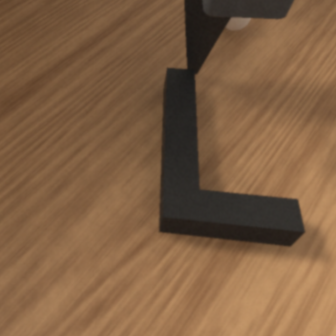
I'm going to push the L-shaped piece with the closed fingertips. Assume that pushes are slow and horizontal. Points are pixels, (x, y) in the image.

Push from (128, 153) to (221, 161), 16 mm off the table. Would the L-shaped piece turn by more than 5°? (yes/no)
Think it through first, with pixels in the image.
In the image, it goes mostly right.
The center of mass is at (196, 162).
The push's line passes through the center of mass.
Pushing right, through the center of mass, slides it with almost no turn.
Answer: no
